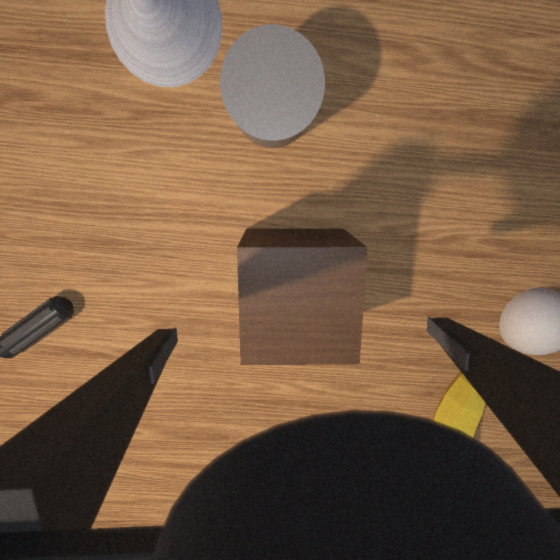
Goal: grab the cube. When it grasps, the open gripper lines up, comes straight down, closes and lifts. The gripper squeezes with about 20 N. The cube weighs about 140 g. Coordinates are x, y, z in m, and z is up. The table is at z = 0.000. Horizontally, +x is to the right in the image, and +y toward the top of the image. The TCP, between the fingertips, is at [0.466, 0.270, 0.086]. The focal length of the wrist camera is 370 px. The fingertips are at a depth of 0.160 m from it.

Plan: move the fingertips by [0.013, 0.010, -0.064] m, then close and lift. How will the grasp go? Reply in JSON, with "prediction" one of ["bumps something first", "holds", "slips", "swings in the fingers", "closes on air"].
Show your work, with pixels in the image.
Open fingertips: [225, 273] and [407, 265]
Their height above the table: 0.022 m
Way in: clear.
The fingers overlap it by 0.040 m from their tips.
Width at the pads: 0.062 m
Once gripped, the pads press on it head-on.
Weight: about 140 g
Center of mass: [297, 289], 0.009 m horizontally from the middle of where it's gripped
The pads can hold that.
Answer: {"prediction": "holds"}

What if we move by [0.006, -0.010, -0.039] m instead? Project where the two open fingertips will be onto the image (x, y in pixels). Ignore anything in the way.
[207, 321] and [405, 313]

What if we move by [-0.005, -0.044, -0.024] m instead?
[186, 391] and [391, 382]
